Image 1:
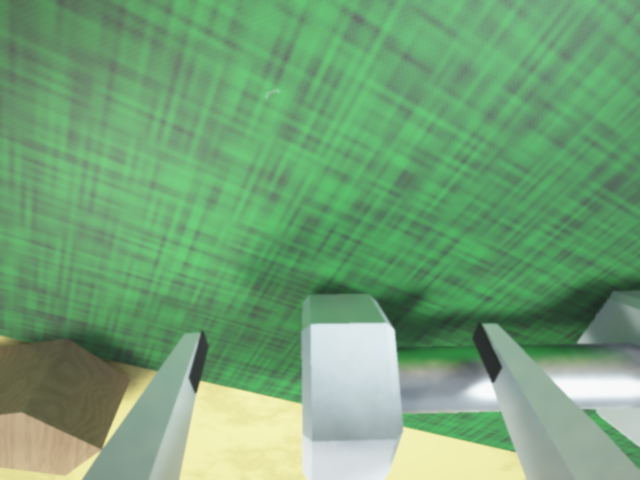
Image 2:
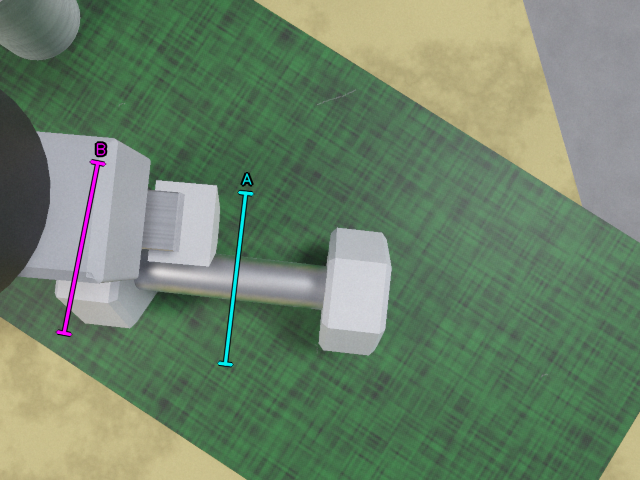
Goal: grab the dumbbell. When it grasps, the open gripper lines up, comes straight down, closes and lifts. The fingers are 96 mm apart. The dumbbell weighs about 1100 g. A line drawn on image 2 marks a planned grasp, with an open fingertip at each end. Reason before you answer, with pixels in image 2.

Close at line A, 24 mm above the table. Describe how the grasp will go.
Open fingertips: [225, 363] and [245, 193]
Way in: clear.
The fingers overlap it by 18 mm from their tips.
Width at the pads: 23 mm
Once gripped, the pads press on it head-on.
Weight: about 1100 g
Center of mass: [234, 277], 1 mm horizontally from the middle of where it's gripped
The pads can hold that.
Answer: It's held firmly, and lifts cleanly.
